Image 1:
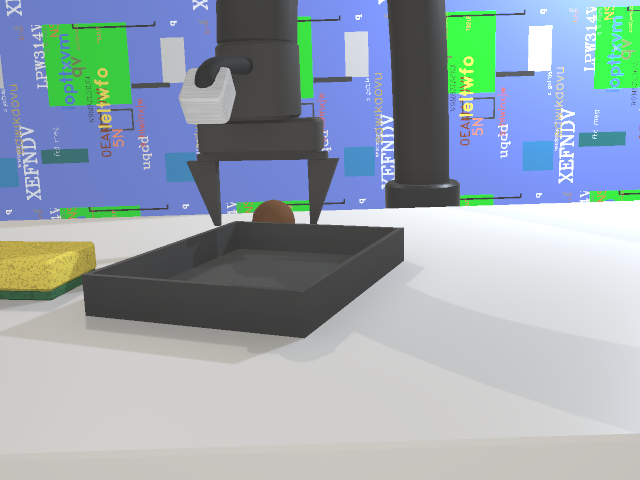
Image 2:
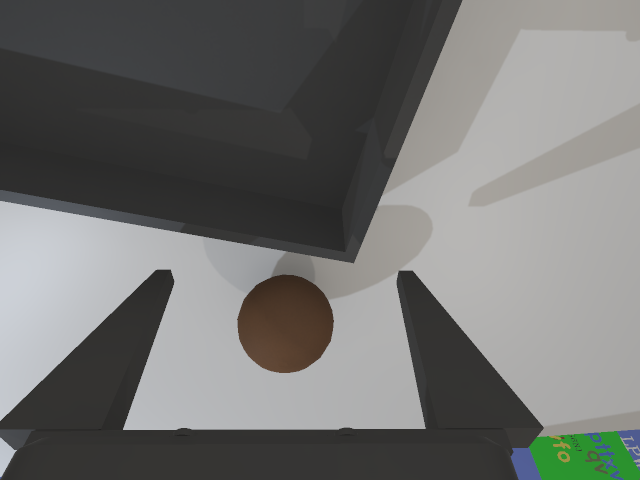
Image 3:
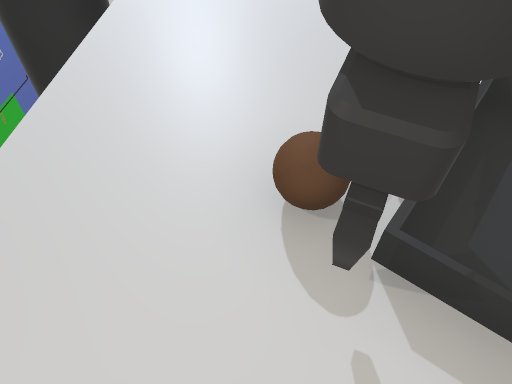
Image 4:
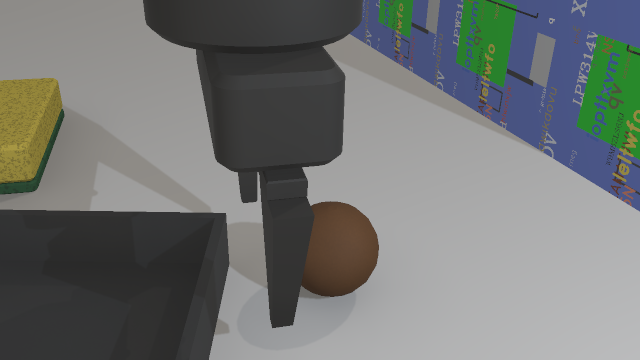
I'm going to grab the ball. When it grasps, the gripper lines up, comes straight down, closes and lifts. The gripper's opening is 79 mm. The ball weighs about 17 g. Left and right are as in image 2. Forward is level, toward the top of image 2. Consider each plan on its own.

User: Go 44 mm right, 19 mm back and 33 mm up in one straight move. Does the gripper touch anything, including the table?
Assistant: No

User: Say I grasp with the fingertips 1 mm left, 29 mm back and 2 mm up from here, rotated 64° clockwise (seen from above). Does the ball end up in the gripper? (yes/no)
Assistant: yes

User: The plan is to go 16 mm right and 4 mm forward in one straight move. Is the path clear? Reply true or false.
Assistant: true
